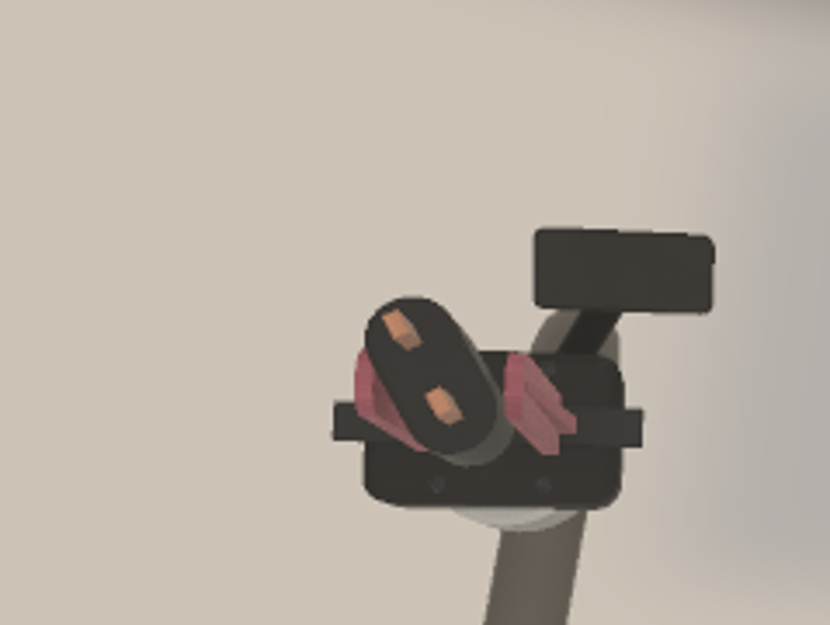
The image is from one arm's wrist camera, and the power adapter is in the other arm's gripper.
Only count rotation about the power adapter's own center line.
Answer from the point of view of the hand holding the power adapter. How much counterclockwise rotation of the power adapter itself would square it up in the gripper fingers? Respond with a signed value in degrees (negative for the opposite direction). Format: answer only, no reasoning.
30
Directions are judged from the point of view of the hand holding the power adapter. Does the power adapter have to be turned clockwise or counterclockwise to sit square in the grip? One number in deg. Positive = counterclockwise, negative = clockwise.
30
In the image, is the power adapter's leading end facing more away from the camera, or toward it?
Toward
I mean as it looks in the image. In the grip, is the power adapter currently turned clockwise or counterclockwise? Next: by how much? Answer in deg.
30° counterclockwise
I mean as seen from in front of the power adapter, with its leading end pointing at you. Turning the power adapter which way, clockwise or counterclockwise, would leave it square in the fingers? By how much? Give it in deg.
30° clockwise
